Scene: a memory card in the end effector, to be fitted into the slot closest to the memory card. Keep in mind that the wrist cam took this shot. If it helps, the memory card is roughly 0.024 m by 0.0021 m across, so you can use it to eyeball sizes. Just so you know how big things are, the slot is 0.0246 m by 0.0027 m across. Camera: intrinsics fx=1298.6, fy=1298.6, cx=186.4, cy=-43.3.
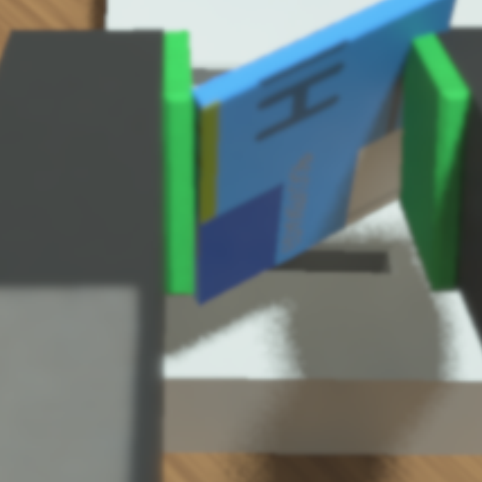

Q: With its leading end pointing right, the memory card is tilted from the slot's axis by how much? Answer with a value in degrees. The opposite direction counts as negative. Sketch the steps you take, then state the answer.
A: Leading end at (301,241)
30 mm back along its center line: (326,51)
If it were straight, that would be at (347,48)
The difference has a component of 19.5 px left
At about 12.76 px/mm, that's 19.5 / 12.76 = 1.5 mm
Its top leans asin(1.5 / 30) = 3° that way, so its leading end points right
=> 3
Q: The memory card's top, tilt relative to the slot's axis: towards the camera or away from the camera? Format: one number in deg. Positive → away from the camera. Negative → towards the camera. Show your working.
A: Leading end at (301,241)
30 mm back along its center line: (326,51)
If it were straight, that would be at (347,48)
The difference has a component of 7.3 px towards the camera
At about 9.82 px/mm, that's 7.3 / 9.82 = 0.7 mm
Its top leans asin(0.7 / 30) = 1° that way, so its leading end points away from the camera
=> -1
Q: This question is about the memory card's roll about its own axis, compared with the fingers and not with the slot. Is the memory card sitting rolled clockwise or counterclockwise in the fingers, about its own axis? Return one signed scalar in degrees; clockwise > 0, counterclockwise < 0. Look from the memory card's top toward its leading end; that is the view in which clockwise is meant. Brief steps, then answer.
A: Across its leading end, its midline runs from (193,298) to (403,187)
Square in the fingers, that would run from (176,242) to (426,239)
So it's rolled about 29° counterclockwise
=> -29
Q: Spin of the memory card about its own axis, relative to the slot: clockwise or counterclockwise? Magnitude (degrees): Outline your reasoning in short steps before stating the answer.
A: Across its leading end, its midline runs from (193,298) to (403,187)
Matched to the slot, that would run from (176,242) to (426,239)
So it's rolled about 29° counterclockwise
=> 29 degrees counterclockwise
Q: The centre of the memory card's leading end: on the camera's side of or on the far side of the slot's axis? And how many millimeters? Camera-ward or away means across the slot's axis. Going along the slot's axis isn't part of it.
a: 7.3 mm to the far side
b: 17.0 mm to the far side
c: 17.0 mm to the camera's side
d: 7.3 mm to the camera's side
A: d
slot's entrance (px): (279,257)
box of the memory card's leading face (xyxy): [187, 179, 409, 307]
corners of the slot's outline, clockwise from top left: (167,244), (389,248), (392,270), (167,267)
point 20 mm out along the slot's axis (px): (301,156)
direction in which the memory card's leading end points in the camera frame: [0.00, 0.66, 0.75]
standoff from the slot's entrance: 16.7 mm
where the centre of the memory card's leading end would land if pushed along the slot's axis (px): (282,321)
